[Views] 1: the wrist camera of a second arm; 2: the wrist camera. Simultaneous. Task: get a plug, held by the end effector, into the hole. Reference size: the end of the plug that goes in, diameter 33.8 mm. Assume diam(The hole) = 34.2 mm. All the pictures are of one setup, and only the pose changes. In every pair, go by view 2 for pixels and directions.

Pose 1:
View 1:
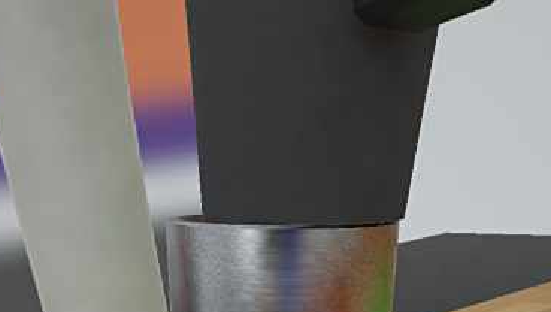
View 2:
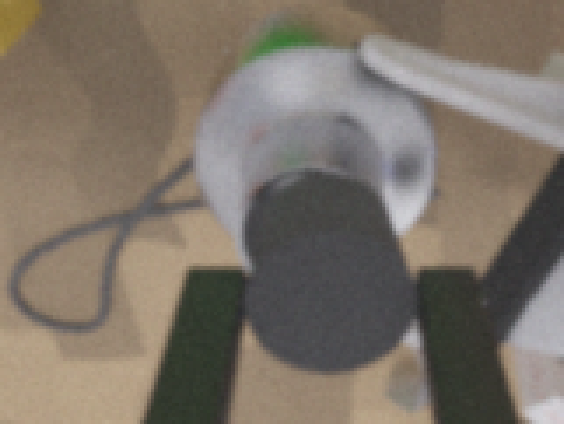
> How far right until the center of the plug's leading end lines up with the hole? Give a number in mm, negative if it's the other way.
-3.3
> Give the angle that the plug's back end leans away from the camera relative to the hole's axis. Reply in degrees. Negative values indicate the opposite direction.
0
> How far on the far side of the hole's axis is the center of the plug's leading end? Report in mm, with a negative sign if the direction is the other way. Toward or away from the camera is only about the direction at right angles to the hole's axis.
-2.0
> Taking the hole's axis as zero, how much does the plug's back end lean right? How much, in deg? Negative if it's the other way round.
+2
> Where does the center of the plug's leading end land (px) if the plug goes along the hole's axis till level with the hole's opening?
[326, 231]
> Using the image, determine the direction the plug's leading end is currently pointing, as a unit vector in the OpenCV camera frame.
[-0.04, -0.47, 0.88]

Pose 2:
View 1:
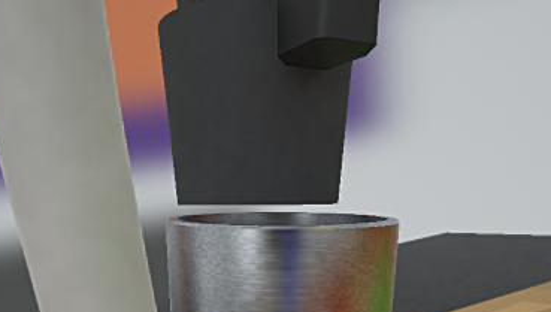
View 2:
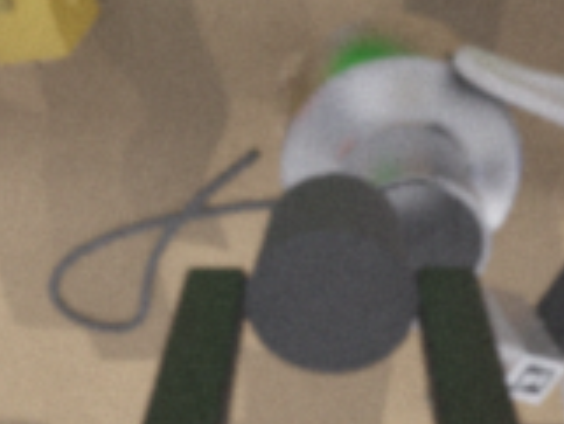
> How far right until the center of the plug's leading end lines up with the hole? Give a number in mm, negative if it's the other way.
+18.9
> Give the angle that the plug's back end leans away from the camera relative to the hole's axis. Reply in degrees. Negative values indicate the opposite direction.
0
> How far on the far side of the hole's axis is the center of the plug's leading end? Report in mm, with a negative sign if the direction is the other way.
-7.0
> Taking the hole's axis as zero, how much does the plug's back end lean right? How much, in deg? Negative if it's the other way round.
-1
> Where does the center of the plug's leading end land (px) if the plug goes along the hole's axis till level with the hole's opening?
[333, 229]
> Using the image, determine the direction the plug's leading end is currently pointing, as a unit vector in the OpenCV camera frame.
[0.02, -0.47, 0.88]

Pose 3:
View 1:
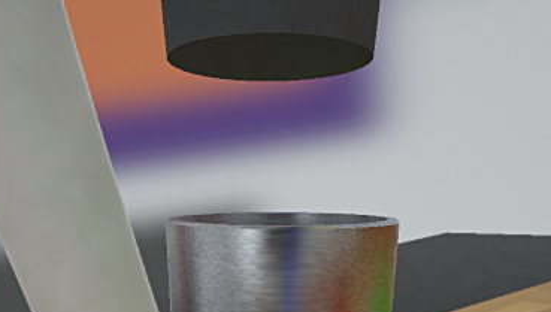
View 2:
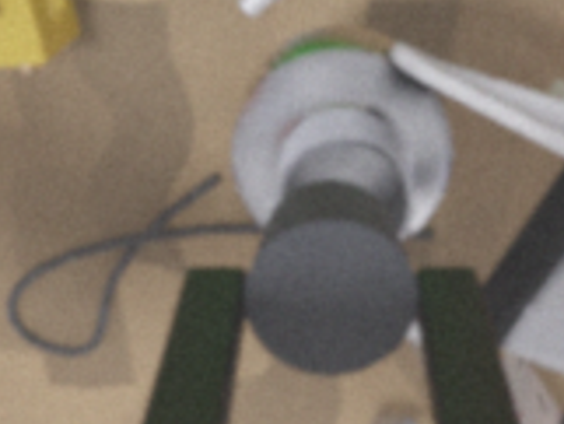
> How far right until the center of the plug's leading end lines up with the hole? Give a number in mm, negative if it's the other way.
+4.1
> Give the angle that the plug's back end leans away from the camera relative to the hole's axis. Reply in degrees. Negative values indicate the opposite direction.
0
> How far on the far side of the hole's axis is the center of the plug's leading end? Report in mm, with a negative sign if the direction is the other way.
0.0
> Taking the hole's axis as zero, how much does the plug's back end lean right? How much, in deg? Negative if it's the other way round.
0
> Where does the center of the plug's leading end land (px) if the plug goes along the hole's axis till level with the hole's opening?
[329, 206]
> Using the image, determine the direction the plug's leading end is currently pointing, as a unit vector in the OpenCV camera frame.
[-0.01, -0.36, 0.93]
